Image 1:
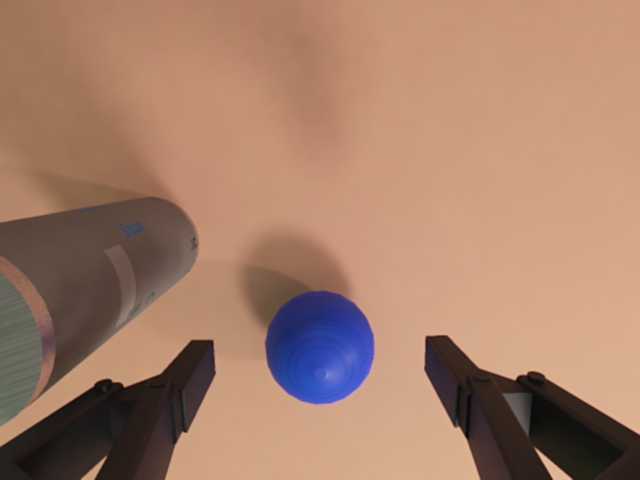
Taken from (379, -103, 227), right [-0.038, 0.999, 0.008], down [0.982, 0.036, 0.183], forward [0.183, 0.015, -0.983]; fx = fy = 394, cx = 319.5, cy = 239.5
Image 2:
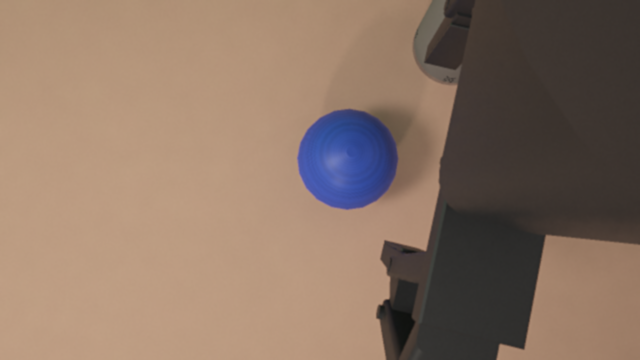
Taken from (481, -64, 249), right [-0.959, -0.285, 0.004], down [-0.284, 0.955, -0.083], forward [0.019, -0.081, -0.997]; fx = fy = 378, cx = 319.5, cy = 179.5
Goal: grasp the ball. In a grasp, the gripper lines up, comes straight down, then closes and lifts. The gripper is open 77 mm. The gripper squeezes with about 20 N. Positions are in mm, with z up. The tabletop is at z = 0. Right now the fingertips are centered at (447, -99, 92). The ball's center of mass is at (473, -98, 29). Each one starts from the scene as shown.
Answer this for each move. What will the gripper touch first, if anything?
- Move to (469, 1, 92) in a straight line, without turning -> Nothing
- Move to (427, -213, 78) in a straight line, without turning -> The can
